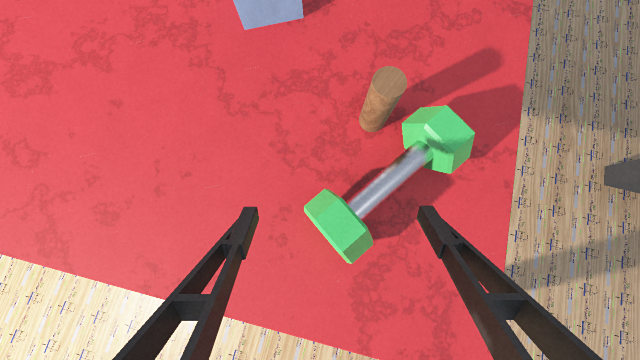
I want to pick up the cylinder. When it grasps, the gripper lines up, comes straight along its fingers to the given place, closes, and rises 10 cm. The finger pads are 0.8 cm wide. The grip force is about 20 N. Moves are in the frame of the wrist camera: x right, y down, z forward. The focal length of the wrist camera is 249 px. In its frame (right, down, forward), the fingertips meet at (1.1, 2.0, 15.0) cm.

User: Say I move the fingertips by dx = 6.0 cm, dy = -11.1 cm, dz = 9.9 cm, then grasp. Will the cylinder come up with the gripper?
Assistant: Yes

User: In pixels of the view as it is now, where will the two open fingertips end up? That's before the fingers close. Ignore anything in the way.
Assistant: (342, 88) and (438, 88)

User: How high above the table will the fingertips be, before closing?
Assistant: 4.7 cm

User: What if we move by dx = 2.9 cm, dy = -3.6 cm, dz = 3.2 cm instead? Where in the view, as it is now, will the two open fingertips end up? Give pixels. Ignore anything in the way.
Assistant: (308, 158) and (439, 157)

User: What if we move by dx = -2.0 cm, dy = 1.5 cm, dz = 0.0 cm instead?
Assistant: (225, 237) and (384, 237)

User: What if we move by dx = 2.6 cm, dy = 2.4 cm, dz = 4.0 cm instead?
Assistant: (305, 237) and (431, 237)

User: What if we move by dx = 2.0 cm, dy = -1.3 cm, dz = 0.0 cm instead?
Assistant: (292, 191) and (451, 190)
